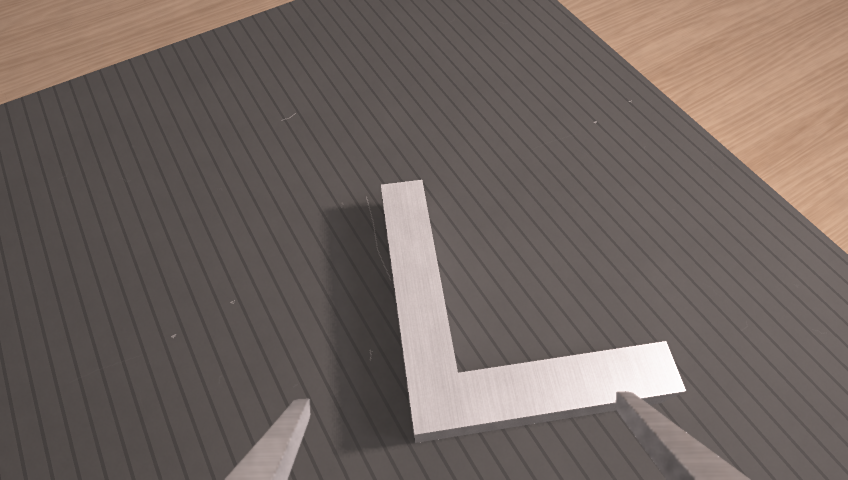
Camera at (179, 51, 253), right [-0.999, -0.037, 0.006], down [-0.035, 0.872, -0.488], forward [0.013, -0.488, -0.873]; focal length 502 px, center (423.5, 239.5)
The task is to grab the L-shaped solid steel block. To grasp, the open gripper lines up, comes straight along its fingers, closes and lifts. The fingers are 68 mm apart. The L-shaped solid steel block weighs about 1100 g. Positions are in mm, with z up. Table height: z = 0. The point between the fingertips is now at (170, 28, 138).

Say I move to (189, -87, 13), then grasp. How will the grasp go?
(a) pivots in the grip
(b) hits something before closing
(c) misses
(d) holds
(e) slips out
a

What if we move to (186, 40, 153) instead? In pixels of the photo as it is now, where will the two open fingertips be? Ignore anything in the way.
(199, 456) and (567, 447)

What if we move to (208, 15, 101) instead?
(214, 381) and (441, 375)

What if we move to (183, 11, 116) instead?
(287, 357) and (532, 352)
